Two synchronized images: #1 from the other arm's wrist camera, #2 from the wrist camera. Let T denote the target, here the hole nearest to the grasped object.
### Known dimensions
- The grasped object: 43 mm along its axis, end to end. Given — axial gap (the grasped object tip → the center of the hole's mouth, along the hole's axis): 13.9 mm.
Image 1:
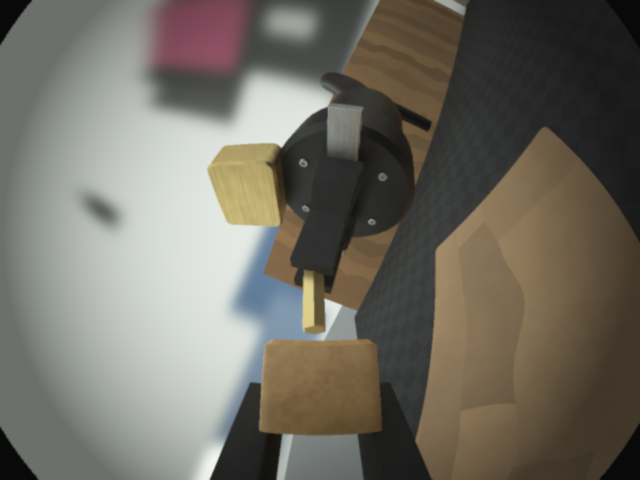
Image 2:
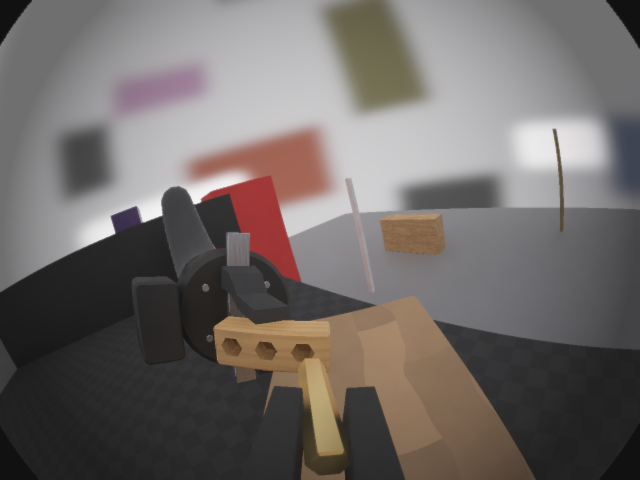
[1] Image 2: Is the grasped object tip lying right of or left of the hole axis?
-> right
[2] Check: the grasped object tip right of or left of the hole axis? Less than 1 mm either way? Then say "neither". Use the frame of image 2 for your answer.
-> right
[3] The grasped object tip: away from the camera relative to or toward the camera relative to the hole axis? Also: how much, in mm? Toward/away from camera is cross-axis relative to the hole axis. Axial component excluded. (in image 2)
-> toward, 2 mm
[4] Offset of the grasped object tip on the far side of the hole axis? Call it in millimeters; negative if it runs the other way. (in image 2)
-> -2
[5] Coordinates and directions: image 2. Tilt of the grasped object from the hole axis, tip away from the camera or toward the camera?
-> away
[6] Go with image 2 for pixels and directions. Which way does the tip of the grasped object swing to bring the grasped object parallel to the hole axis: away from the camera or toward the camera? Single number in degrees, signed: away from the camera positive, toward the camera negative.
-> -2
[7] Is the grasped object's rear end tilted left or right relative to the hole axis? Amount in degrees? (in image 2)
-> right, 7°
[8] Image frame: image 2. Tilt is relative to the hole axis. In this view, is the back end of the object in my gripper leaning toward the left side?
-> No
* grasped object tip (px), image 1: [314, 330]
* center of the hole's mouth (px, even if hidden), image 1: [317, 367]
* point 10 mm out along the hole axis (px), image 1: [317, 338]
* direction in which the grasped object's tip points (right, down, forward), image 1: [0.02, 0.68, -0.73]
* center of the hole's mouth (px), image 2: [302, 353]
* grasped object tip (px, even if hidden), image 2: [311, 367]
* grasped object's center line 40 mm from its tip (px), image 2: [328, 455]
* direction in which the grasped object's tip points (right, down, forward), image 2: [-0.11, 0.07, 0.99]
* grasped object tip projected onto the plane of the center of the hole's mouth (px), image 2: [313, 351]
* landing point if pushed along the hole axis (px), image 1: [314, 368]
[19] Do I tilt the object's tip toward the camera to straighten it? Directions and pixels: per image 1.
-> No.
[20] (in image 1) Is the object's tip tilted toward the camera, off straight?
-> Yes.
